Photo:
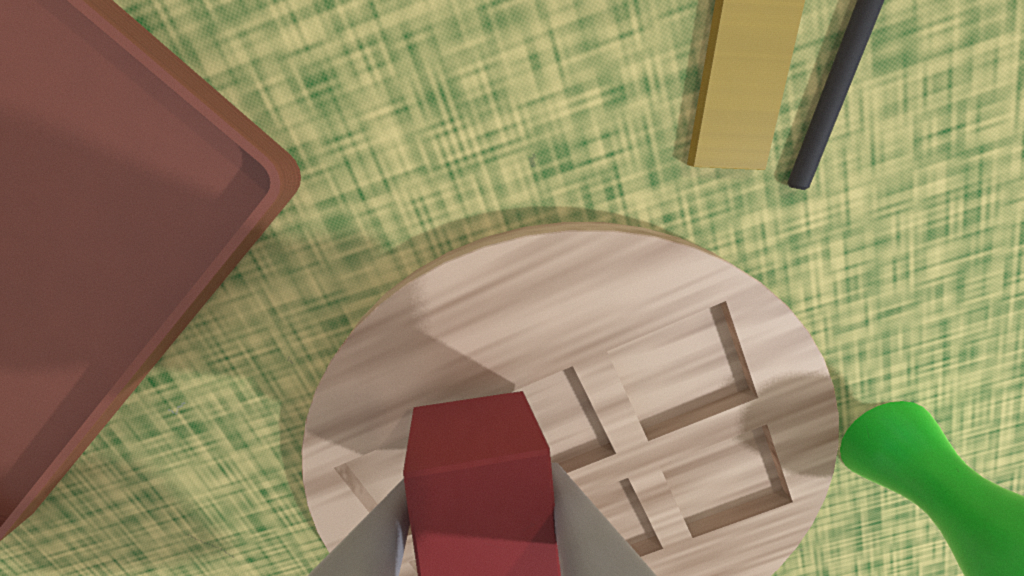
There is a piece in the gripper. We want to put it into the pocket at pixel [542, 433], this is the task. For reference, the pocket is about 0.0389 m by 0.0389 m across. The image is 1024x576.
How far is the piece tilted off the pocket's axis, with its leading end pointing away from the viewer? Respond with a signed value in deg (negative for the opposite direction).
12

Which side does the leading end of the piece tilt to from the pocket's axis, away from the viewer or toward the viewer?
Away

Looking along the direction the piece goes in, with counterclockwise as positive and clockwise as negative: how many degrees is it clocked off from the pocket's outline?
-21°

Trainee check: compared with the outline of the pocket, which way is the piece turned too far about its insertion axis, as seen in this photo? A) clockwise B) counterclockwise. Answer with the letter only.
A

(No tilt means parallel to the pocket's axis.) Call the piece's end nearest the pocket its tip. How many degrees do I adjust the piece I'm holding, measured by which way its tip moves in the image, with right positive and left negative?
7°

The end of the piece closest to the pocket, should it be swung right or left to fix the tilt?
It should be swung right.

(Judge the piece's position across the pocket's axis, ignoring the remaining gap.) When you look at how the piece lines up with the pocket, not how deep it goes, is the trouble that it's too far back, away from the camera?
No

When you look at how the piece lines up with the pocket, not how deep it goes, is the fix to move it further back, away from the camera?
Yes
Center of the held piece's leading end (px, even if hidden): (474, 448)
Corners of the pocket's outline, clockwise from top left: (464, 412), (572, 366), (616, 453), (515, 493)
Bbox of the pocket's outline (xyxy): [464, 366, 616, 493]
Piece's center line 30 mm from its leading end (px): (482, 505)
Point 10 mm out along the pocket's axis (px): (545, 454)
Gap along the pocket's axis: 7.4 mm
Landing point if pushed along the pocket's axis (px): (475, 433)
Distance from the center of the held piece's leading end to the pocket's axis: 22.4 mm
